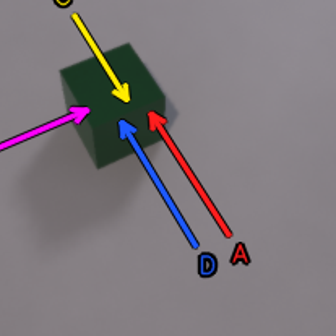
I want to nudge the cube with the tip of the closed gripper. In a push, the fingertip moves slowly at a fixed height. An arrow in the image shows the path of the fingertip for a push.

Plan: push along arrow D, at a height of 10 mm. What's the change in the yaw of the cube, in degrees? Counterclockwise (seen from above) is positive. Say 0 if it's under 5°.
0

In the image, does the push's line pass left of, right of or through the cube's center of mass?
Through it

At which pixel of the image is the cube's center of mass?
[113, 105]

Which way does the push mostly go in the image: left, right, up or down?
up

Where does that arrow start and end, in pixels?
From [195, 245] to [121, 122]
